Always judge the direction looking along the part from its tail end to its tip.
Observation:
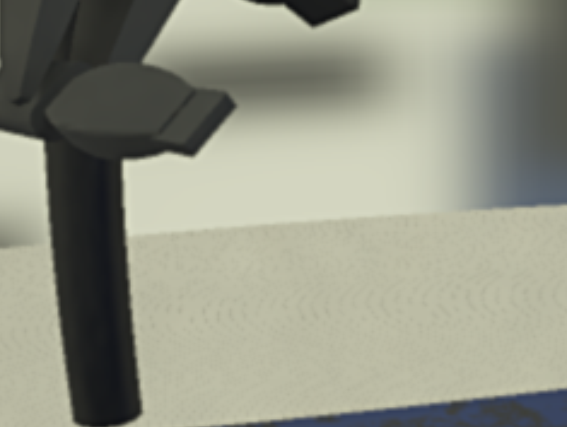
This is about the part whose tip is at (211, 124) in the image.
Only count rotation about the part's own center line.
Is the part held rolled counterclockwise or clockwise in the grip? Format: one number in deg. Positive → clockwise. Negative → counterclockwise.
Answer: -17
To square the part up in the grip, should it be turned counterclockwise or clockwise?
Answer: Clockwise
